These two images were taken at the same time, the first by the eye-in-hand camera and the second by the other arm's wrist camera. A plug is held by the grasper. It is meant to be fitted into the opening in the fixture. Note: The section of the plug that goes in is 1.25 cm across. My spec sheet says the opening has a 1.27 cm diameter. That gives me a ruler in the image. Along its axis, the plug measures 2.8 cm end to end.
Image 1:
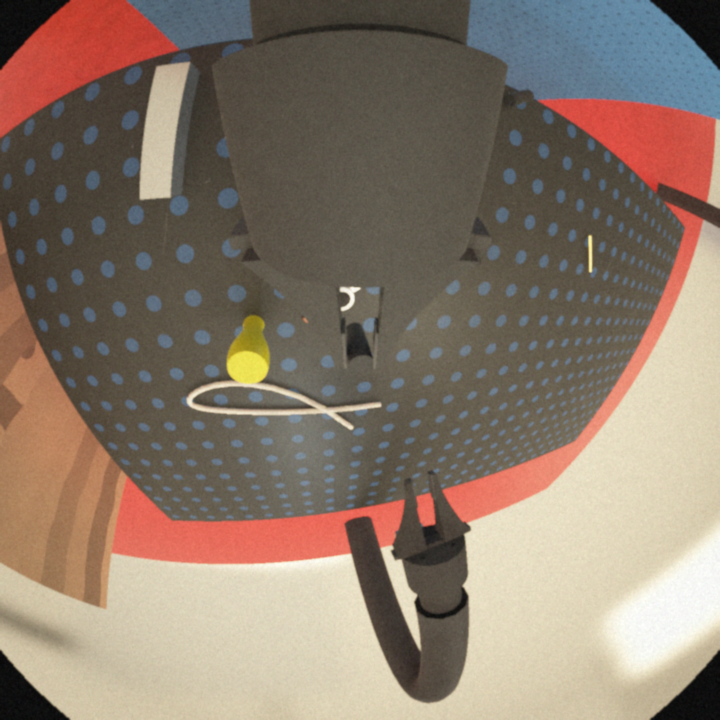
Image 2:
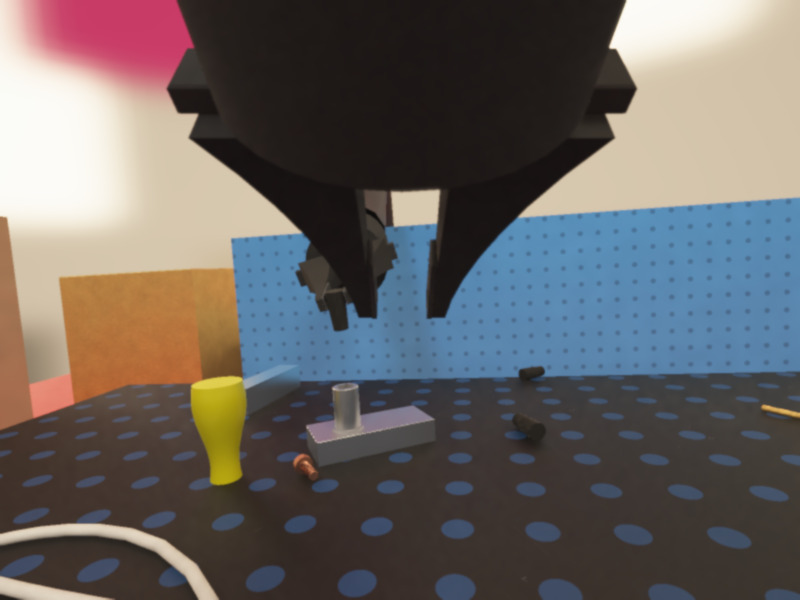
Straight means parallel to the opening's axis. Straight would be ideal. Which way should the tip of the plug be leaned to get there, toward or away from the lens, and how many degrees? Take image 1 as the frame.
Away from the lens, 7°
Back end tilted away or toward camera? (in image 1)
away
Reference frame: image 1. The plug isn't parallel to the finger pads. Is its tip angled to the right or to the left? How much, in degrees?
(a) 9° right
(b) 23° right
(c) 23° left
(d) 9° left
d
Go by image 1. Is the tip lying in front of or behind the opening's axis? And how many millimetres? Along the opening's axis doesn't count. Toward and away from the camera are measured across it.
0 mm
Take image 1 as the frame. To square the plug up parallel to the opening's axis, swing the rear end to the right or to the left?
Right
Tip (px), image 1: [354, 329]
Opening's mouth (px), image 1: [341, 299]
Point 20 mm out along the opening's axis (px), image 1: [347, 312]
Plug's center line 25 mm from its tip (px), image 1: [360, 360]
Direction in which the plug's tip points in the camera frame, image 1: [-0.16, -0.72, 0.68]
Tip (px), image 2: [341, 329]
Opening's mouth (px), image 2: [345, 386]
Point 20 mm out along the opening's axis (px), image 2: [343, 358]
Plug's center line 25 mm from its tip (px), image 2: [335, 294]
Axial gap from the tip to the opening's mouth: 41 mm
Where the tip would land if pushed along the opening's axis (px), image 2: [345, 386]
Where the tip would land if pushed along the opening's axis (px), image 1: [342, 299]
